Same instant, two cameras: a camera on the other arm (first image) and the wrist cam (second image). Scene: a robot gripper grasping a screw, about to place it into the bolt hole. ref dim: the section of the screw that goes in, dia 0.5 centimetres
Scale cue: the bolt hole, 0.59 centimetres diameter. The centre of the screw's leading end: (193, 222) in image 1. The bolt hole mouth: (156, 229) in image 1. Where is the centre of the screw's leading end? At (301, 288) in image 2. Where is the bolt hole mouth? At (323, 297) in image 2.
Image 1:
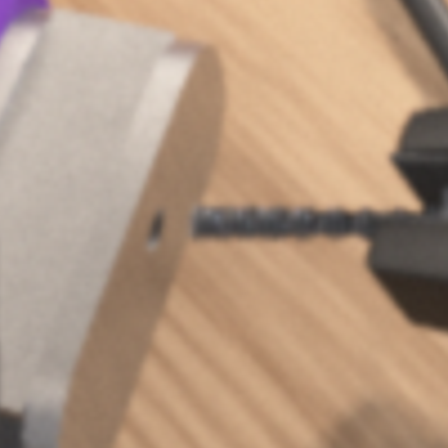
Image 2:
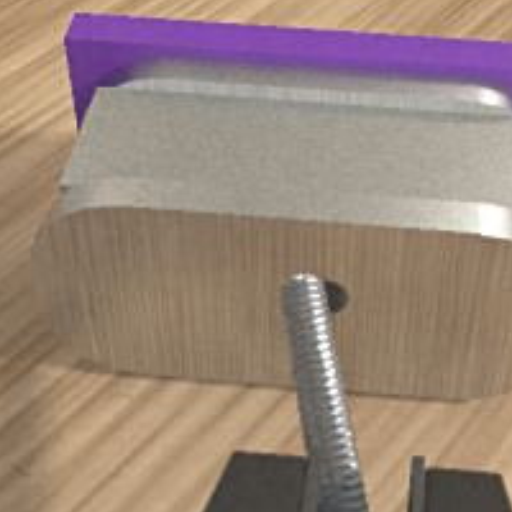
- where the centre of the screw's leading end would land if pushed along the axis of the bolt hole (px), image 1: (141, 210)
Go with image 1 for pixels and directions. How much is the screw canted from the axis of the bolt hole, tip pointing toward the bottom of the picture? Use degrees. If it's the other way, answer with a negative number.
12.6
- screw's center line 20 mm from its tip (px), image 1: (343, 223)
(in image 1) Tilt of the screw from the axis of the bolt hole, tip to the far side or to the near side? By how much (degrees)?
near side, 5.7°
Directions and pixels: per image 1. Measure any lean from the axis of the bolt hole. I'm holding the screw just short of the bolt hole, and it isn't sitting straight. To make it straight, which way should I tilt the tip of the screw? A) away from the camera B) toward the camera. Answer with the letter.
A
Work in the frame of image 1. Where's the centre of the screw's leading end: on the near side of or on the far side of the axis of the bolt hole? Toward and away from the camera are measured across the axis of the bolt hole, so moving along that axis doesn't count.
near side
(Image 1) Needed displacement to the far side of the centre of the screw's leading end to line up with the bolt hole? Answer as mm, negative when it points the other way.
9
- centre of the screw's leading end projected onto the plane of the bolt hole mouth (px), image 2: (308, 239)
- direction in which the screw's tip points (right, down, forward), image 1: [-1.00, 0.01, 0.07]
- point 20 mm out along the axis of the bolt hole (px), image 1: (293, 261)
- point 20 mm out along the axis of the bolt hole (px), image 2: (306, 440)
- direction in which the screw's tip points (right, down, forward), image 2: [-0.16, -0.64, 0.75]
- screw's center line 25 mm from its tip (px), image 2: (338, 492)
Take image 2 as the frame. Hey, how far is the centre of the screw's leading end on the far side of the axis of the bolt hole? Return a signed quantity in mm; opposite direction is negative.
-9
